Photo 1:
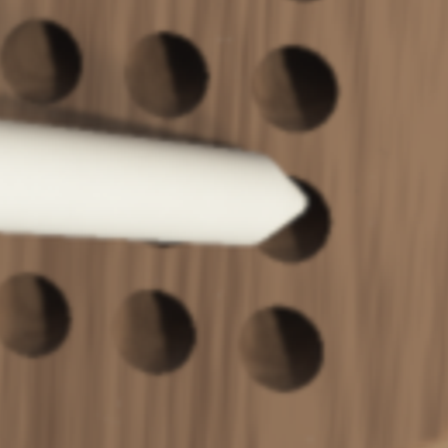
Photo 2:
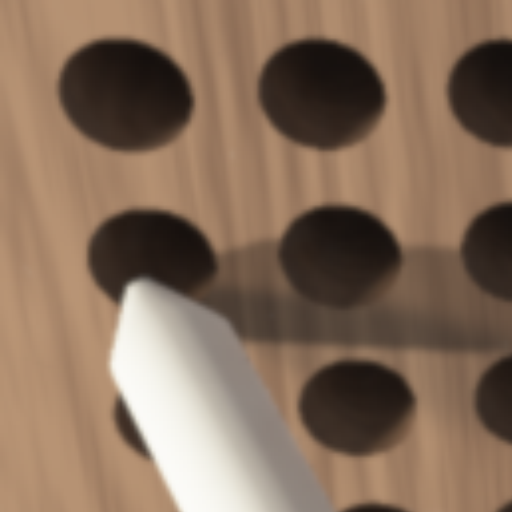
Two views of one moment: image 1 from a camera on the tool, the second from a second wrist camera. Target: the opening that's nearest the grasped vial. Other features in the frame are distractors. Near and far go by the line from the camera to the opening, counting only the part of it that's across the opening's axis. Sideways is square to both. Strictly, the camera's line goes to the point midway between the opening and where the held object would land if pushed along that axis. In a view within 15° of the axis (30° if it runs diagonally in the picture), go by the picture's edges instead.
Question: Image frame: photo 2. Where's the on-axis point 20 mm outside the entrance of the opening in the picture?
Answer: (104, 345)

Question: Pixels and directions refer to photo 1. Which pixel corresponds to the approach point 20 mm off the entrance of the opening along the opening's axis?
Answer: (245, 282)

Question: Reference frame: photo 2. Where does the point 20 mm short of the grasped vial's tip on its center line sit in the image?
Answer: (211, 420)

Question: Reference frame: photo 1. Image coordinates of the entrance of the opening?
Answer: (288, 219)

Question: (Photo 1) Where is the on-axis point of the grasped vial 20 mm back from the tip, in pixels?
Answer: (195, 193)

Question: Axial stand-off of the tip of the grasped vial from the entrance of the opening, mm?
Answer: 0.9 mm

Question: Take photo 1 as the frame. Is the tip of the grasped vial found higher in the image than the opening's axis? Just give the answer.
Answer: yes

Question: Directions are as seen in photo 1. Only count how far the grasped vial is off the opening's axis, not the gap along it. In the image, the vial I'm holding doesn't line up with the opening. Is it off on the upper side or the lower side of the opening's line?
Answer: upper

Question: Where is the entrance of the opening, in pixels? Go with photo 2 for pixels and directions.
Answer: (152, 262)

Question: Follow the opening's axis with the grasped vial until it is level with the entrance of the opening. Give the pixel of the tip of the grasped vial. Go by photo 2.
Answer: (143, 287)

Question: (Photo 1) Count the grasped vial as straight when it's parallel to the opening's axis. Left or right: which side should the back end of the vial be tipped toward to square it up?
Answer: Right

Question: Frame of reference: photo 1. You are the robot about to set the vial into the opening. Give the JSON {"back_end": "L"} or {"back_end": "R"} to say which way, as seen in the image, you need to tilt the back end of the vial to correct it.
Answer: {"back_end": "R"}

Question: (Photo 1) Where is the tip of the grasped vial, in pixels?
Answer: (296, 202)

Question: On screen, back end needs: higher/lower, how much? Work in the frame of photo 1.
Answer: Lower, 20°

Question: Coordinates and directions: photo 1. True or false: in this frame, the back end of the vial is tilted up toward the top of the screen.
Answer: True

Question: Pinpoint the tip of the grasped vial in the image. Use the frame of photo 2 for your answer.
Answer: (141, 291)

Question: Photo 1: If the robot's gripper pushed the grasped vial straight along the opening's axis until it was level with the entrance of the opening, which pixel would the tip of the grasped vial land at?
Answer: (298, 200)
